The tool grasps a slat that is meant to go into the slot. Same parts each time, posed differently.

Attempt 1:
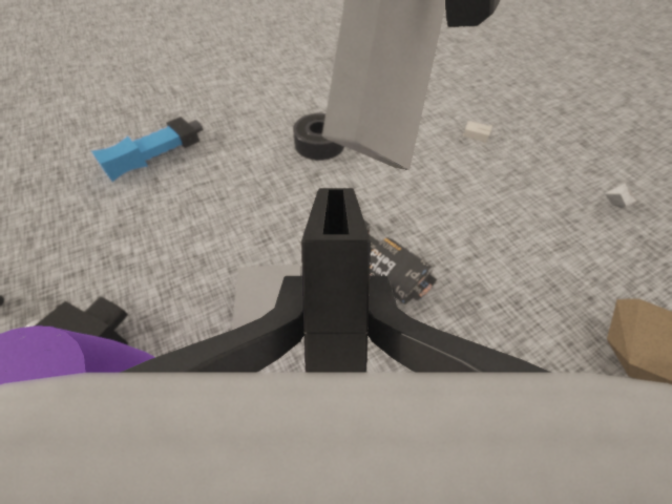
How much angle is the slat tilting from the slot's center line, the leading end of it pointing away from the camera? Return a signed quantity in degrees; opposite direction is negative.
-6
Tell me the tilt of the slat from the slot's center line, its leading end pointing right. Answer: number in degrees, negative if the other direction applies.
-10
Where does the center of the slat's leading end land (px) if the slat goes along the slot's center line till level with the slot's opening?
(379, 226)
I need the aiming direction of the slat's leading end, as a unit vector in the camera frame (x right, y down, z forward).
[-0.18, 0.96, 0.22]

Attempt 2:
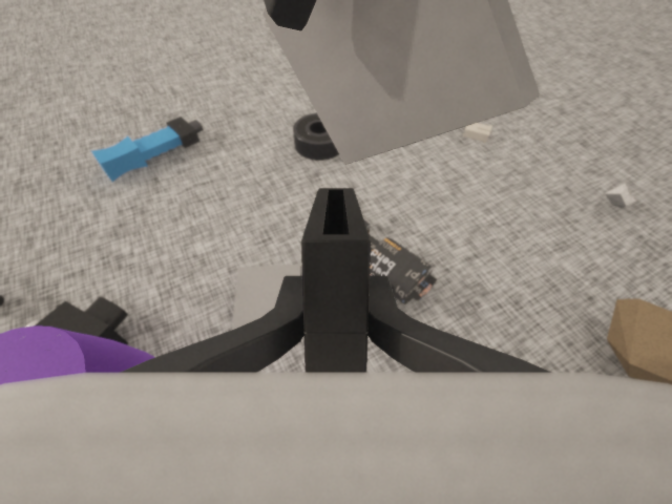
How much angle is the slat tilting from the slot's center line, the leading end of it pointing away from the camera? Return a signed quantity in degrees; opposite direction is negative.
+6
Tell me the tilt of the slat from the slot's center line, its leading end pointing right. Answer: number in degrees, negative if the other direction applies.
+29
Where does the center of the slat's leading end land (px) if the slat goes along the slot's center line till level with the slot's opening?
(408, 213)
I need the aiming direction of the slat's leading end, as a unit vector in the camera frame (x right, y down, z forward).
[0.50, 0.81, 0.31]

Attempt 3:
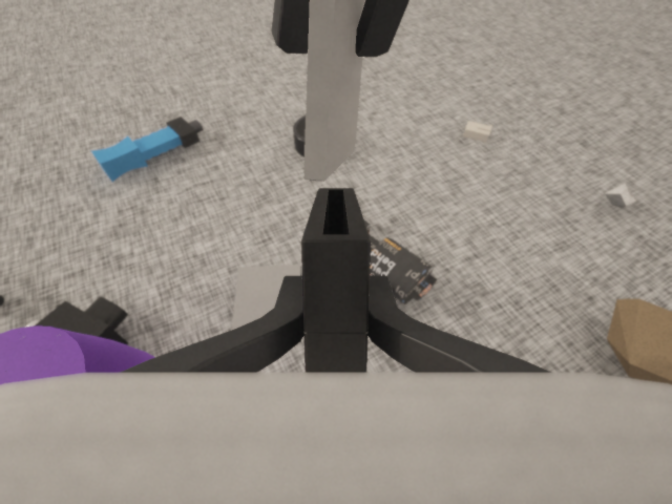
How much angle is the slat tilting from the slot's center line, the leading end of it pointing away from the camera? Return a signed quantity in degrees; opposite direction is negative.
+4
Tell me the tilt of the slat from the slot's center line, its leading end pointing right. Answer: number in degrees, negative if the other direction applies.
-4
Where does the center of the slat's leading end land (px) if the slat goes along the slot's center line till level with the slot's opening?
(336, 203)
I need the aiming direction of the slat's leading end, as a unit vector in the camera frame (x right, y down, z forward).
[-0.07, 0.93, 0.37]
